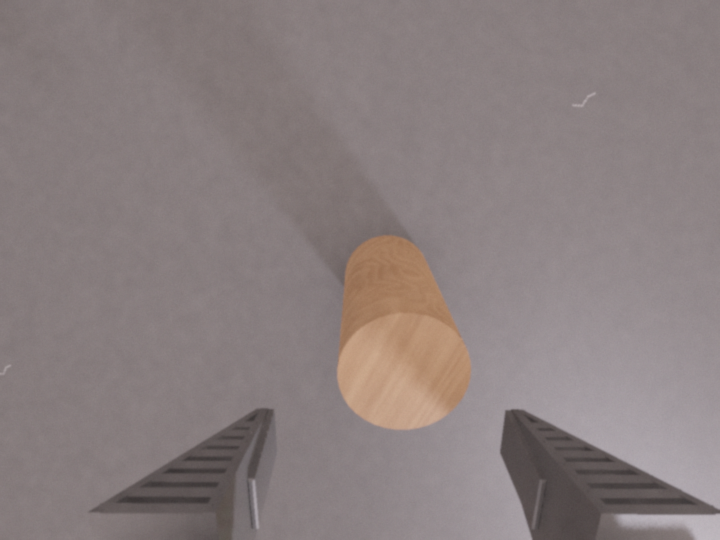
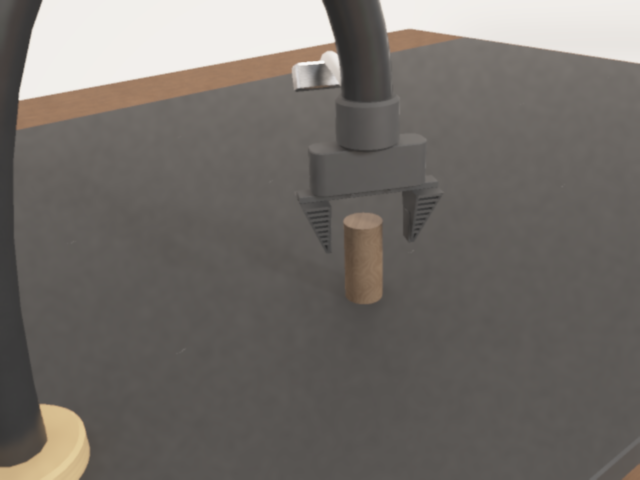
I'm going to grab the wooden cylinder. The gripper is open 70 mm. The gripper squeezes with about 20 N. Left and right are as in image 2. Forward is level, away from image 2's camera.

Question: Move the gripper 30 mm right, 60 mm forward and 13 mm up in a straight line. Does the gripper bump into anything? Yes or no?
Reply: Yes
